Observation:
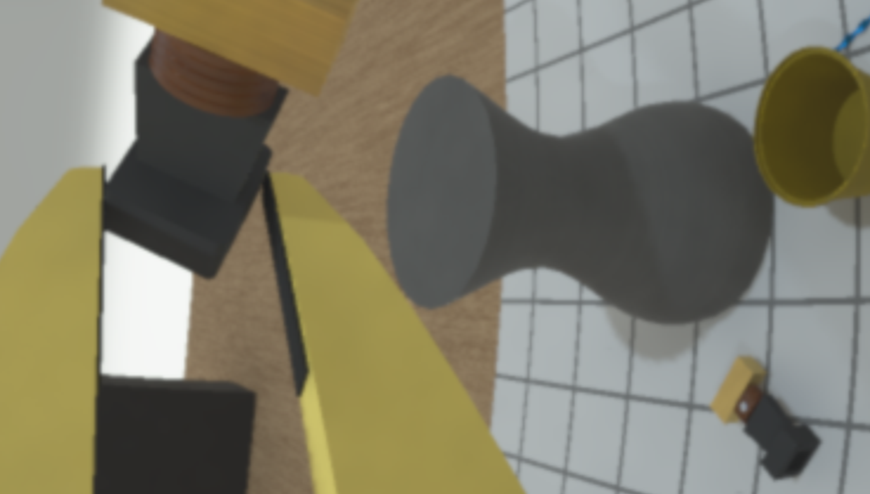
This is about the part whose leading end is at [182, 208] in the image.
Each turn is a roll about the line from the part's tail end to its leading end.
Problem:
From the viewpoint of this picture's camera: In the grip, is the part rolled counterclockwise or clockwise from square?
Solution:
clockwise

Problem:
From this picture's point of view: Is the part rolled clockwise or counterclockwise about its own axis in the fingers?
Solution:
clockwise

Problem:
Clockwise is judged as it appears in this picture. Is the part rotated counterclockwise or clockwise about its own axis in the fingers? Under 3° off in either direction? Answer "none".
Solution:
clockwise
